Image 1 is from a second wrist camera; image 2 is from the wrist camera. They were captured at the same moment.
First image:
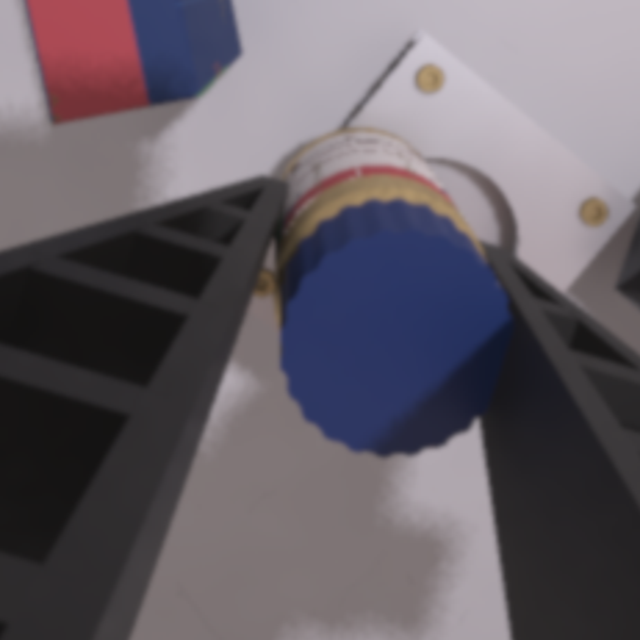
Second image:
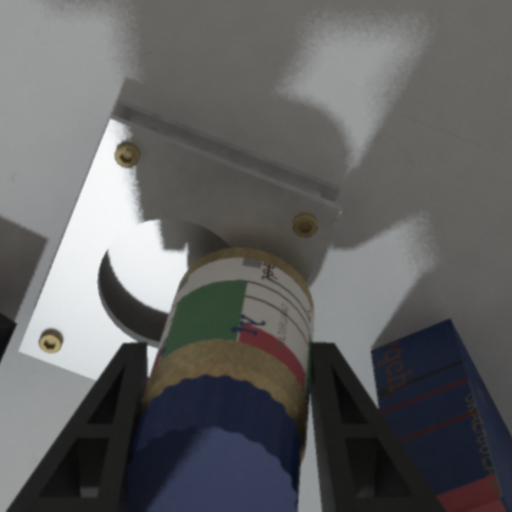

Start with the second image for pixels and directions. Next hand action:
Tilt the grasped object's tail end 4° right, pivoting on its leading end. Shift the grasped object 15.2 mm left and 1.1 mm toward the camera. Then guide it straight in.
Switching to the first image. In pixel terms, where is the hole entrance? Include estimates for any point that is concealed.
(433, 243)
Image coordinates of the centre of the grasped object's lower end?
(356, 204)
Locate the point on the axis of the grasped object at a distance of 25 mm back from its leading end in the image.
(372, 256)
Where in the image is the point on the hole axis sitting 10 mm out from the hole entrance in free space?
(440, 263)
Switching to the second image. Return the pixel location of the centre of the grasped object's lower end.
(245, 304)
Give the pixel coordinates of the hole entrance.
(171, 286)
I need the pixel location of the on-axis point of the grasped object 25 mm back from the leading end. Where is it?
(230, 383)
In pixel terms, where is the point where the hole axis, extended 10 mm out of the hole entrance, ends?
(165, 314)
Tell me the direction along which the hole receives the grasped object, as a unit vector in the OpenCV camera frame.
[0.05, -0.31, 0.95]
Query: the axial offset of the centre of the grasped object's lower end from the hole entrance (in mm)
0.9
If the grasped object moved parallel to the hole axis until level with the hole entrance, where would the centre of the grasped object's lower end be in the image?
(245, 301)
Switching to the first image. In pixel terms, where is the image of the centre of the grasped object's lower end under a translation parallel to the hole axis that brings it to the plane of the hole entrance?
(356, 203)
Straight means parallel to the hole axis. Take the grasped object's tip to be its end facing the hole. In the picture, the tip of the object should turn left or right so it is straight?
right
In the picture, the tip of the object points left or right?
left
